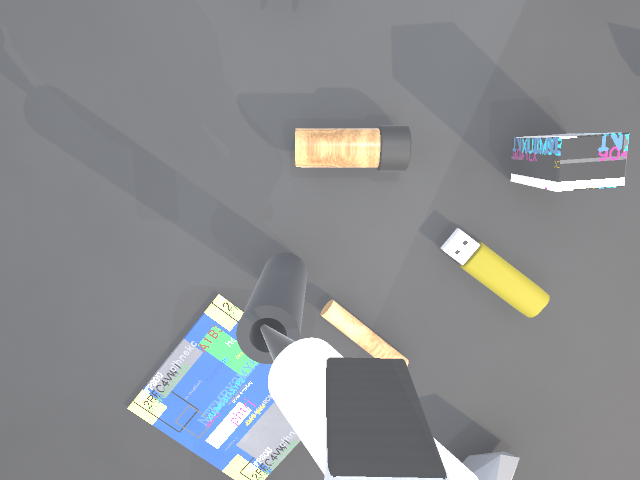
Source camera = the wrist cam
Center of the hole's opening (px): (267, 335)
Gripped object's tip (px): (263, 328)
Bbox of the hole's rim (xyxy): [249, 317, 286, 352]
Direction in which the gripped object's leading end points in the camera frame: [-0.46, -0.22, 0.86]
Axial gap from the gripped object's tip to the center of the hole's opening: 0.7 mm
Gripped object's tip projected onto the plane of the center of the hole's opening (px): (264, 327)
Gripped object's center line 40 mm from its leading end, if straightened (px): (239, 404)
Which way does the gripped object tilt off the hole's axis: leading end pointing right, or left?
Left
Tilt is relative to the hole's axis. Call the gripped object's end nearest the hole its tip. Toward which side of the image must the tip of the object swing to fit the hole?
Right
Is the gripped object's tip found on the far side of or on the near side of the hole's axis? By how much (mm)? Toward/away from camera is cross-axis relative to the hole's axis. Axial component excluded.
Near side, 2.5 mm
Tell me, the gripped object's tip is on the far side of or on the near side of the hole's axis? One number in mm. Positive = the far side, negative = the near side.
-2.5
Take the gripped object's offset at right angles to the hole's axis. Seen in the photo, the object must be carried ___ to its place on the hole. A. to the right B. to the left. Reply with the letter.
A
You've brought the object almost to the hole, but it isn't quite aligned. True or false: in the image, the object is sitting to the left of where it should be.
True
